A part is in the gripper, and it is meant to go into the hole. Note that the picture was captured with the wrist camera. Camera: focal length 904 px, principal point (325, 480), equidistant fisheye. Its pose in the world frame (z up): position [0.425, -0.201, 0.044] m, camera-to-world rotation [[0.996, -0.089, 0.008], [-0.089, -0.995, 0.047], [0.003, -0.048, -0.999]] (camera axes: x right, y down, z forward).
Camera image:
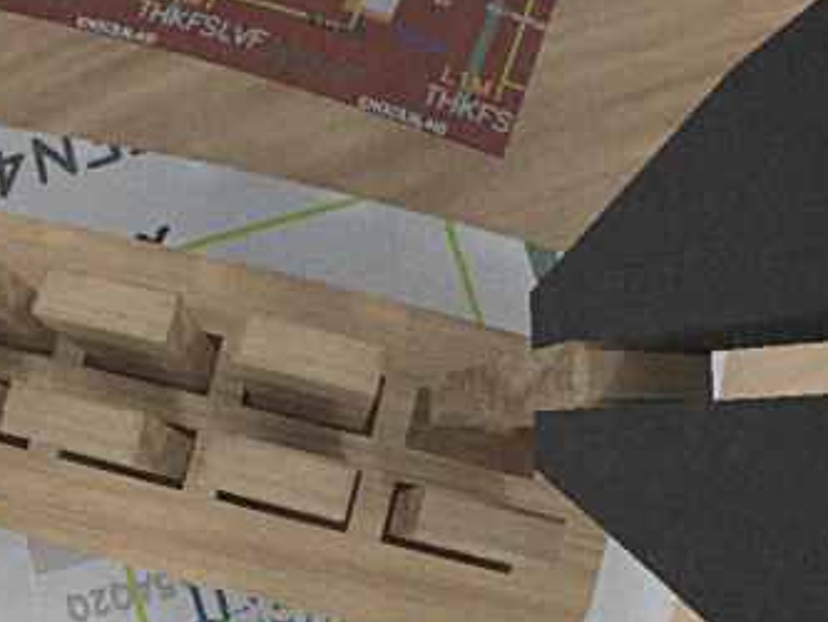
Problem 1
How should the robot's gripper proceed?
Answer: Swing the part's rear end 14° left and 3° up in the image, pivoting on its tip. Turn it 16° clockwise, as seen from its rear end. Shift the part 3 mm down in the image. Then push it straight in.

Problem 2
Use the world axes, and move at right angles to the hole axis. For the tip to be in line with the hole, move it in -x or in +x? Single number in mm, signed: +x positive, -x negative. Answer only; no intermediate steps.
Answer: 0

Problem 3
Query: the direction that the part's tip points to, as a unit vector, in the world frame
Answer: [-0.23, 0.08, -0.97]

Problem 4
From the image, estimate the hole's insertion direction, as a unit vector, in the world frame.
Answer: [0.00, 0.00, -1.00]
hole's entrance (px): (476, 433)
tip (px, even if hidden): (485, 402)
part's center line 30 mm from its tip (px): (614, 381)
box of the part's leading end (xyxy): [434, 385, 533, 419]
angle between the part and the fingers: 22°
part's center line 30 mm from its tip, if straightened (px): (542, 359)
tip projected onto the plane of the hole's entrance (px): (473, 410)
